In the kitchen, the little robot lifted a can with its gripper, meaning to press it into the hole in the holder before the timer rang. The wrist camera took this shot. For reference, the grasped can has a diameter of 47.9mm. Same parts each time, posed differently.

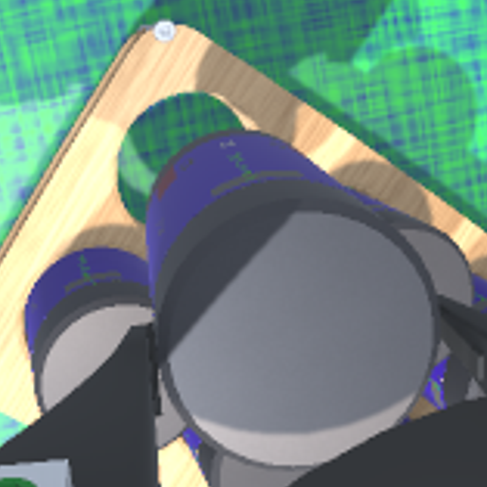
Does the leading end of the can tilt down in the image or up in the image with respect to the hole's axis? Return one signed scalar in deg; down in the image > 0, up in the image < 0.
-1.3

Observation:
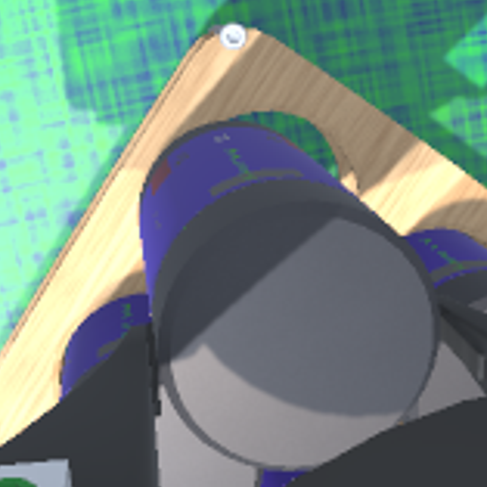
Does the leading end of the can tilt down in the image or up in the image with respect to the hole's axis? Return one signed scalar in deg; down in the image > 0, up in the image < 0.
-1.3
